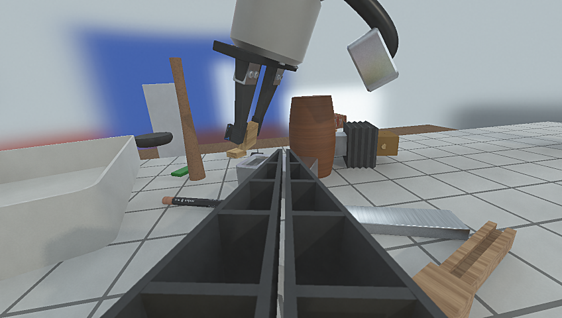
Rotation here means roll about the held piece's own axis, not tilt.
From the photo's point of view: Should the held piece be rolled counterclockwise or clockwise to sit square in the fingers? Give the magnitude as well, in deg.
1° clockwise
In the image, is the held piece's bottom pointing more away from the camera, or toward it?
away
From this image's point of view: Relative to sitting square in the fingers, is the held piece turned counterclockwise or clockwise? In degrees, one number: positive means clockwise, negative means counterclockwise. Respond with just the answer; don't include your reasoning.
-1
